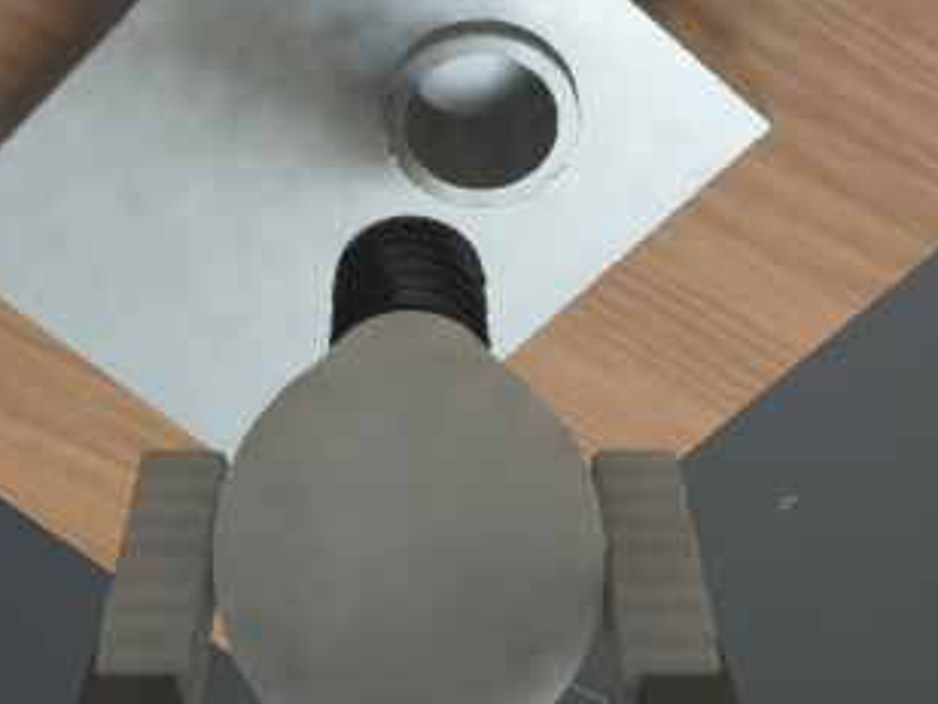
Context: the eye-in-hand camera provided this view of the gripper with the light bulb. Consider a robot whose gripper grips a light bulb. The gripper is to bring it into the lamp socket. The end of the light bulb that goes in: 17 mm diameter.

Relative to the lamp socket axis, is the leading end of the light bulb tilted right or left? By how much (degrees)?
0°

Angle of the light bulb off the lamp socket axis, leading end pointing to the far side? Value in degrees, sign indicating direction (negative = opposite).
0

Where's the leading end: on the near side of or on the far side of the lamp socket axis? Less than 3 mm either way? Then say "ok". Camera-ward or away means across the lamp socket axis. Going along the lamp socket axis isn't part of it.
Far side

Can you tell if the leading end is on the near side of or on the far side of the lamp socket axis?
Far side

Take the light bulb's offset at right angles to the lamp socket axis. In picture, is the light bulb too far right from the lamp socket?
No
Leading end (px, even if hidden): (409, 276)
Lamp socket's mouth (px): (482, 123)
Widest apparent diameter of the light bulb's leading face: 140 px
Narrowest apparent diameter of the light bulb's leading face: 117 px
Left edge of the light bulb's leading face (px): (339, 278)
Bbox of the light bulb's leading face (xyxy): [339, 216, 479, 334]
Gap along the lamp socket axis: 19 mm
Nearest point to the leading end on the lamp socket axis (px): (489, 213)
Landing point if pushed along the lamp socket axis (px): (409, 181)
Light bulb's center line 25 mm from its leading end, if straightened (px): (409, 441)
